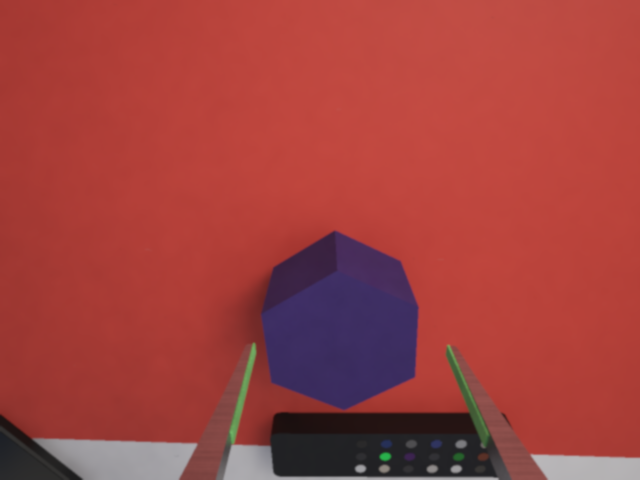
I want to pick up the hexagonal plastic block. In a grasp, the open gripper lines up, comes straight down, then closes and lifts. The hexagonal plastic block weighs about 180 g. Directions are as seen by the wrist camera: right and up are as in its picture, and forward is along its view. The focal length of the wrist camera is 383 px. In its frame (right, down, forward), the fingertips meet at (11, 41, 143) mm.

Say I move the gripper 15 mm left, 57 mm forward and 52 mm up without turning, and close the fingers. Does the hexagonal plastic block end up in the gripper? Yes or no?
No
